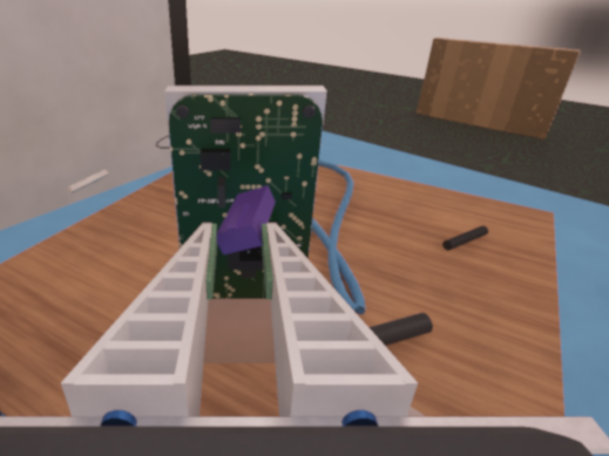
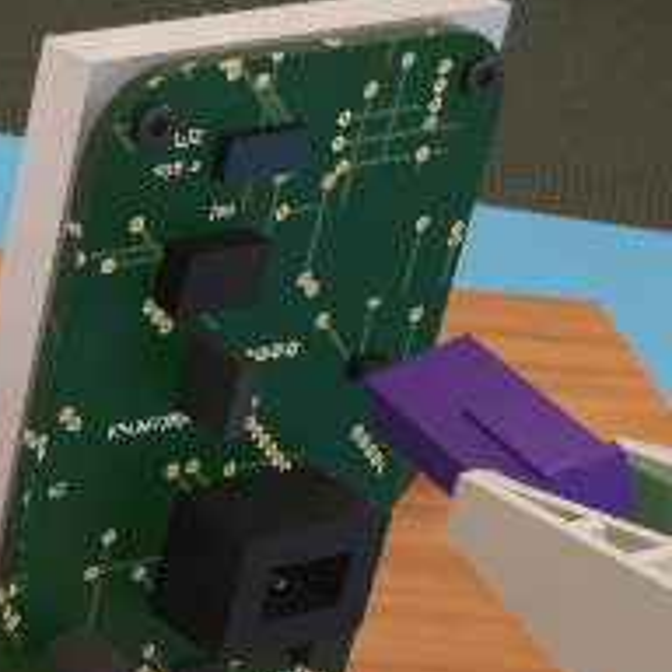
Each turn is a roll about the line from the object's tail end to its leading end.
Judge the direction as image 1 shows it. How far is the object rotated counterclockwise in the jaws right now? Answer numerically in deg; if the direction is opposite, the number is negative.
+25
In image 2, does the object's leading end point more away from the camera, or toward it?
Away
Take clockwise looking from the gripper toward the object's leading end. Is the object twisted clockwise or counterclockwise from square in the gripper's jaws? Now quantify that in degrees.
25° counterclockwise
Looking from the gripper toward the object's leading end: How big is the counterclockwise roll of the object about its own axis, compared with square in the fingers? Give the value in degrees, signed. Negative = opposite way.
+25
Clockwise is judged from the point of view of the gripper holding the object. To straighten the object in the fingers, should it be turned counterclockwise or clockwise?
Clockwise
